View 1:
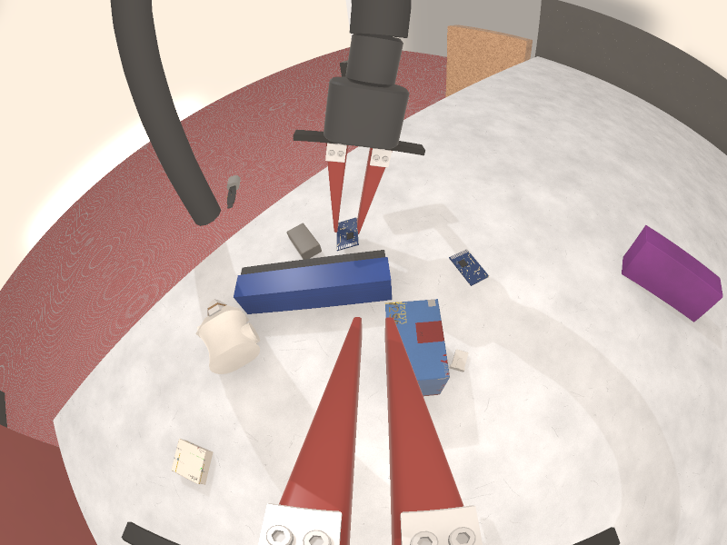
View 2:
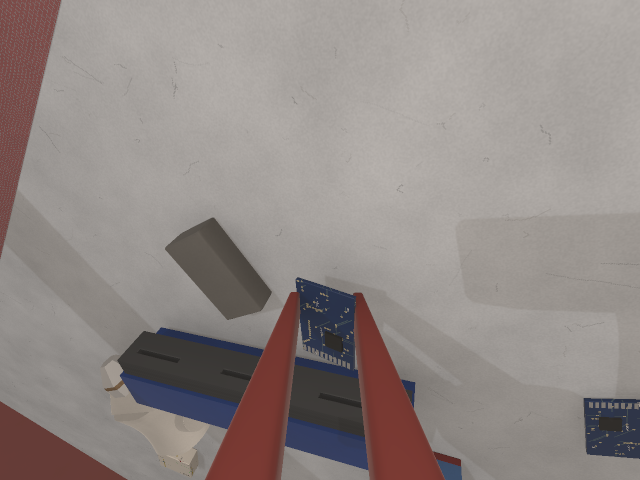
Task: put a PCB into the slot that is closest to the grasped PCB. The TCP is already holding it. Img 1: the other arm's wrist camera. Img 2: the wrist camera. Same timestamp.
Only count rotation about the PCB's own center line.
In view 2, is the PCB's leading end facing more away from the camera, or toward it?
away

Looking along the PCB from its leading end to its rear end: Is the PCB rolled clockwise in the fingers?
no
